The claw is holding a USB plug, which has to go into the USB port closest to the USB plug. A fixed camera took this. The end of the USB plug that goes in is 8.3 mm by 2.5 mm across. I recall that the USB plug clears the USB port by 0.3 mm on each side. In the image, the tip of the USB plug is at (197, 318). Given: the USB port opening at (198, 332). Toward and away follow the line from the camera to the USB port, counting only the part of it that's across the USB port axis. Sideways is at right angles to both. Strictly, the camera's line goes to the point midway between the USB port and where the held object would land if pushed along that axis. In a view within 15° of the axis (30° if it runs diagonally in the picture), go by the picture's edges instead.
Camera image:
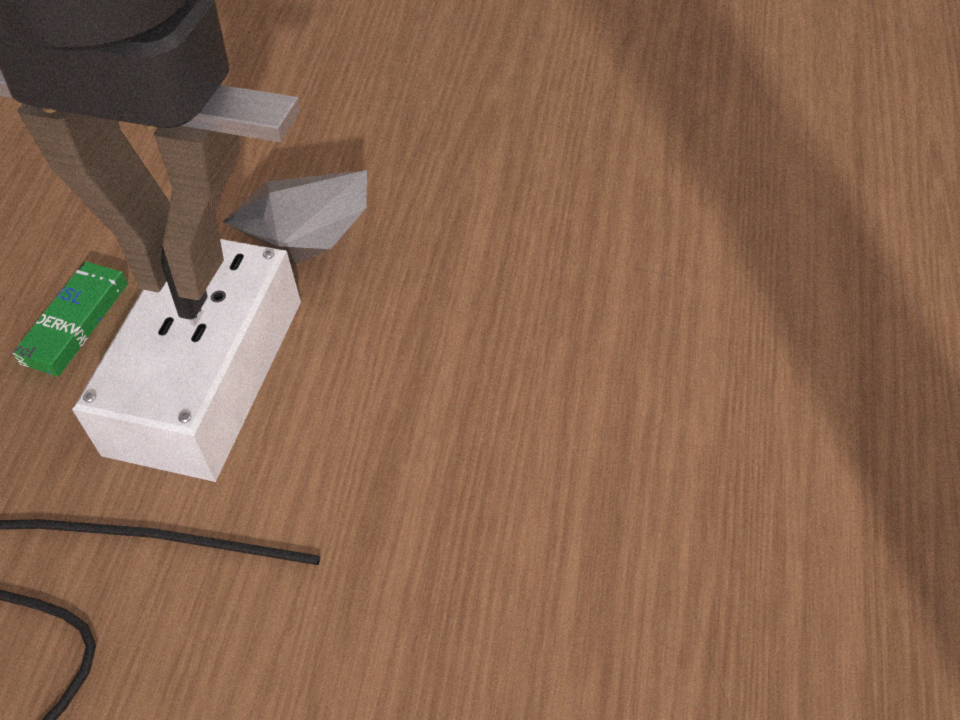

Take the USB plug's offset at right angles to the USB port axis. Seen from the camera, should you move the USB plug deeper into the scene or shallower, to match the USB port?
Deeper
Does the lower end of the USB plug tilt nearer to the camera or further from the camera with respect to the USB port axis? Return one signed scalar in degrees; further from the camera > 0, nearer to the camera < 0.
-3
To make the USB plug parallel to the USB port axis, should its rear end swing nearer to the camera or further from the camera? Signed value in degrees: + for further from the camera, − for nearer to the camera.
-3
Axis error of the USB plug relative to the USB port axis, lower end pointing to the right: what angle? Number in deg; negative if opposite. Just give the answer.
-3
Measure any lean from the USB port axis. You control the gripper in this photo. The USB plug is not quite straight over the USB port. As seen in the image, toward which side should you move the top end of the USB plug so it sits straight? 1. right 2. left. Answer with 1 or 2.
2
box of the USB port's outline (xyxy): [192, 324, 205, 341]
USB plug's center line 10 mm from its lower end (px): (191, 301)
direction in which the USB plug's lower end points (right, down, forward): [0.01, 0.66, 0.75]
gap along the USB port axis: 9.3 mm
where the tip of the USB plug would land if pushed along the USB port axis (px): (203, 333)
